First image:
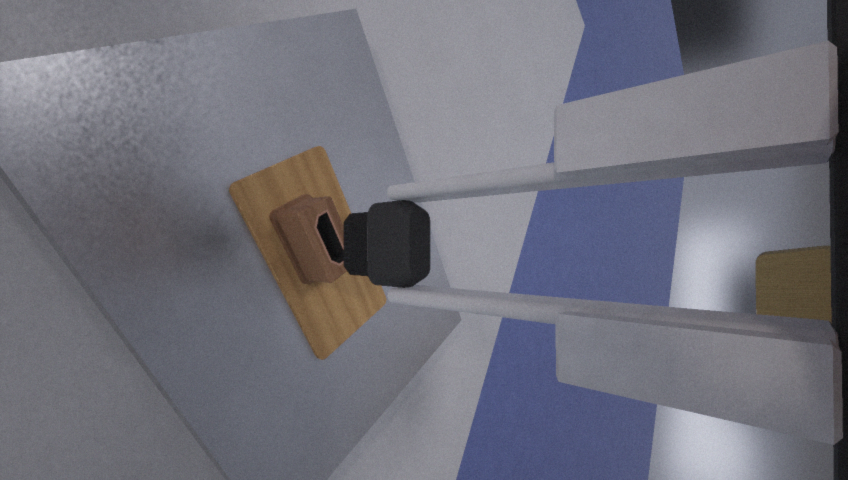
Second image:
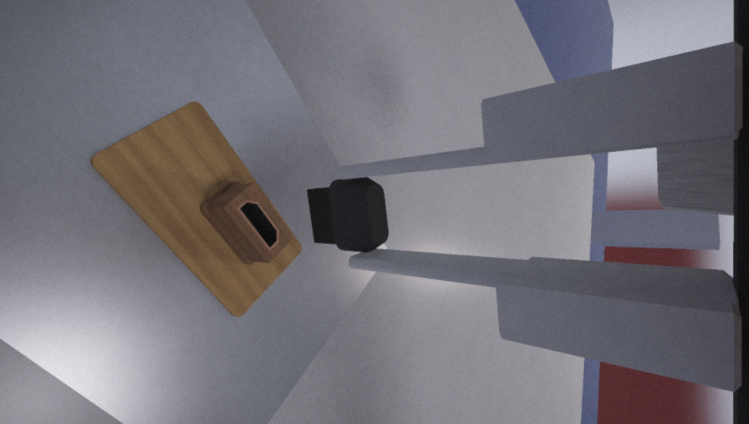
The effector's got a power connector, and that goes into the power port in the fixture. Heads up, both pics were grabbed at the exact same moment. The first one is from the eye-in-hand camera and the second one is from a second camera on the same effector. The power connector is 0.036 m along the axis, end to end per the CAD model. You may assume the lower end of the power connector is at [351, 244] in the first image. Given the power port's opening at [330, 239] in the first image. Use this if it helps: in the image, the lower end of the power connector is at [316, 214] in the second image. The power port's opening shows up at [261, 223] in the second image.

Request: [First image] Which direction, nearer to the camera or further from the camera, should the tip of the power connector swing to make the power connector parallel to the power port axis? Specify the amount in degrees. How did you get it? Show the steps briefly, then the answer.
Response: If it were straight, the power connector would be seen about 39° from end-on
It's seen about 38° from end-on
Its tail end leans 39 - 38 = 1° nearer to the camera, so its tip points further from the camera
Answer: 1° nearer

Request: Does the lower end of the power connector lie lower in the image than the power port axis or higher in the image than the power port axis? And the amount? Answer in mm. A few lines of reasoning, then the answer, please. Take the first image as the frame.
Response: Tip at [351, 244], power port at [330, 239]
Gap along the axis ≈ 28.2 mm
Pushed straight in, it lands at [308, 242]
Its miss has a component of 3.6 px toward the bottom of the picture
Scale that way ≈ 2.27 px/mm
Offset = 3.6 / 2.27 = 1.6 mm
Answer: 1.6 mm lower

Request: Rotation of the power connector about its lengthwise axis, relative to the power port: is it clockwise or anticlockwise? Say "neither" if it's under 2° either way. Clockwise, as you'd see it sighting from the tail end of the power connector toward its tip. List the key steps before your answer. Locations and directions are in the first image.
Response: Across its tip, its midline runs from [350, 213] to [351, 274]
Matched to the power port, that would run from [338, 216] to [362, 270]
So it's rolled about 29° clockwise
Answer: clockwise

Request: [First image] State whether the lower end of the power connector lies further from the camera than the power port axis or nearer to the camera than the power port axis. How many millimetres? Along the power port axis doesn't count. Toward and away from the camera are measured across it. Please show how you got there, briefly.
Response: The first image: tip at [351, 244], power port at [330, 239]
The second image: tip at [316, 214], power port at [261, 223]
Let g be the gap along the axis, d the offset away from the first image's camera, and s the offset downward in the first image
s ≈ 1.6 mm
In the first image it looks 7.6 mm out along the axis: 0.59 g + 0.81 d - 0.01 s = 7.6
In the second image it looks 23.5 mm out along the axis: 0.5 g - 0.86 d - 0.14 s = 23.5
Solving: g = 28.2 mm, d = -11.2 mm
Answer: 11.2 mm nearer
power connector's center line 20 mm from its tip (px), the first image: [386, 243]
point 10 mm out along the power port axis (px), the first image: [344, 240]
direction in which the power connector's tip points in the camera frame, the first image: [-0.75, 0.01, 0.66]
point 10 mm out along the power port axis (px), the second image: [272, 223]
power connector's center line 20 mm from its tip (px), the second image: [348, 214]
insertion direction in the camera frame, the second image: [-0.74, 0.03, 0.68]
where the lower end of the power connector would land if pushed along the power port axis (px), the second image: [281, 216]

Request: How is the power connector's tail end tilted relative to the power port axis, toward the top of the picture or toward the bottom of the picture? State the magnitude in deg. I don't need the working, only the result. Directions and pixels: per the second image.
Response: 1° down

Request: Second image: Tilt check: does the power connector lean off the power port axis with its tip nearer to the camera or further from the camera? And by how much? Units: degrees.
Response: 1° nearer

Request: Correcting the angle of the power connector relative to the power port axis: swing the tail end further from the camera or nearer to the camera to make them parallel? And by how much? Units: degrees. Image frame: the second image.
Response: 1° nearer
